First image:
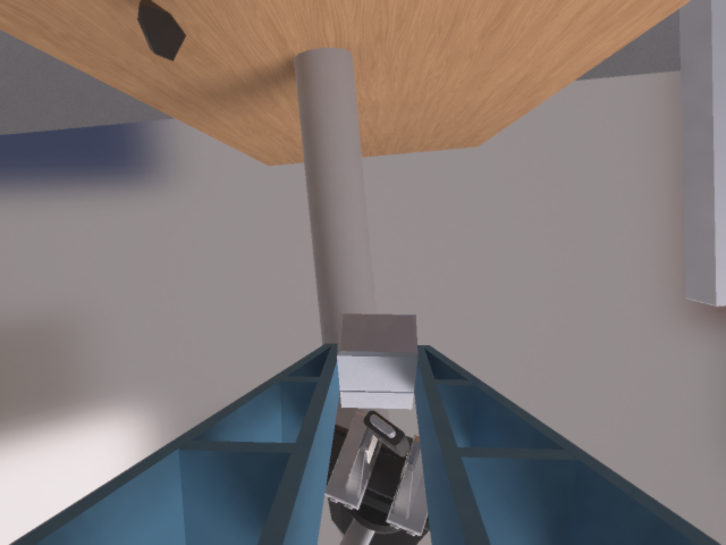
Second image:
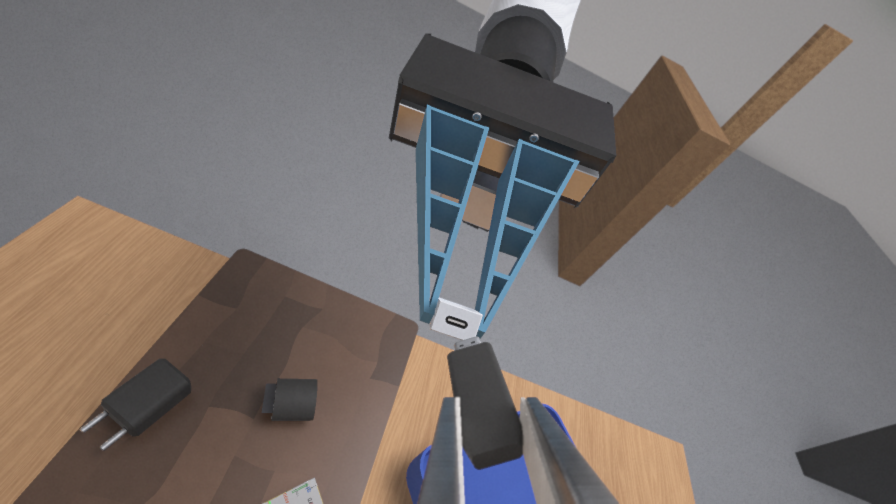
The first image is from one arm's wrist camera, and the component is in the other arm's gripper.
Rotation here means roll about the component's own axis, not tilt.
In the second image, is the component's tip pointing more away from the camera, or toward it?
away
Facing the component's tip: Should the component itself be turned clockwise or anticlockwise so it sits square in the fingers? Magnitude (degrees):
anticlockwise, 15 deg
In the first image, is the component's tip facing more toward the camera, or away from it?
toward
